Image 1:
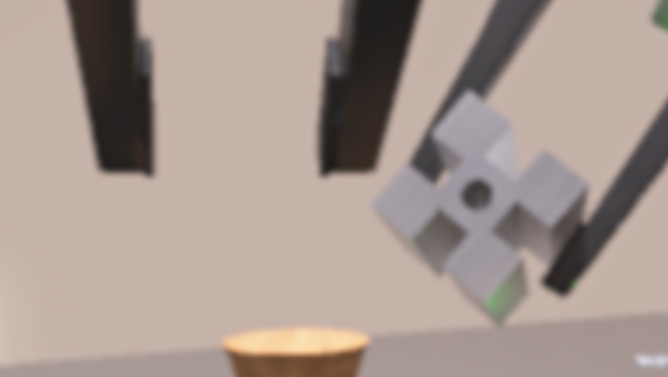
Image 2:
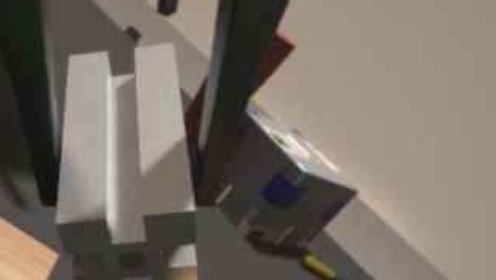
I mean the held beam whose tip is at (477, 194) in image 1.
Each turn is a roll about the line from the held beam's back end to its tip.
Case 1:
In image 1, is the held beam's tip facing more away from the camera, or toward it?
Toward
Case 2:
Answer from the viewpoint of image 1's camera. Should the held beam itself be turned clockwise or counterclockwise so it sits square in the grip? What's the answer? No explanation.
Counterclockwise
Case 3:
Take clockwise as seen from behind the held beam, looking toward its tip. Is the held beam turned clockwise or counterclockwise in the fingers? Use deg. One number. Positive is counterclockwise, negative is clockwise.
+8
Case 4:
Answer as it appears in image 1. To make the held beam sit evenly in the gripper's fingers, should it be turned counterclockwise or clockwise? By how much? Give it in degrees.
Counterclockwise, 8 deg
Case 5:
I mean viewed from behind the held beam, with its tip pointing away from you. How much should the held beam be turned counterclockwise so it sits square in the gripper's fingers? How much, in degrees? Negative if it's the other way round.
-8
